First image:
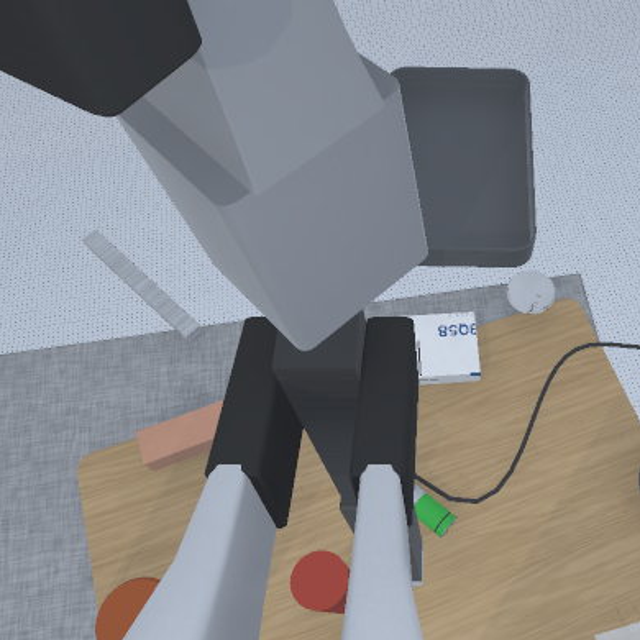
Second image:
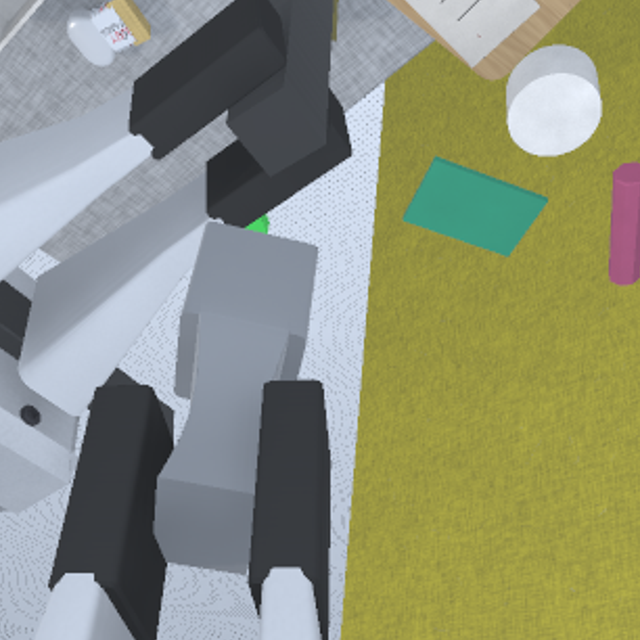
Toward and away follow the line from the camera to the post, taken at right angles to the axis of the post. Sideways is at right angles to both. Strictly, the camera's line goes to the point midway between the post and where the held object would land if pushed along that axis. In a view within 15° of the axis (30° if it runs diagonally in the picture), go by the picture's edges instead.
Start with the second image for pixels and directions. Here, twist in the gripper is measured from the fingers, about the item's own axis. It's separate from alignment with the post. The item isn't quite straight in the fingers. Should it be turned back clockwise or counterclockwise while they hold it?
It should be turned back counterclockwise, 15 degrees.

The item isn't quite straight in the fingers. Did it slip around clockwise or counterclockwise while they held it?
It slipped around clockwise, 15 degrees.

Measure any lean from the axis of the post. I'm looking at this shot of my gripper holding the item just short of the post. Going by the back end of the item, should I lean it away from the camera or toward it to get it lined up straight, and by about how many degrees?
Away from the camera, 3°

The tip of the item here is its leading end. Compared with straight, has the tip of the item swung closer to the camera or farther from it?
farther

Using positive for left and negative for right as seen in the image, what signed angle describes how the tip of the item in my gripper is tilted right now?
-3°

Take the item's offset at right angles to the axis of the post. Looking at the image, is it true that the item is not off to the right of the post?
Yes

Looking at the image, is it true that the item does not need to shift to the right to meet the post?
No

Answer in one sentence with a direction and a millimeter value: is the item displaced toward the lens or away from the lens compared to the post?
It is displaced 10 mm away from the lens.
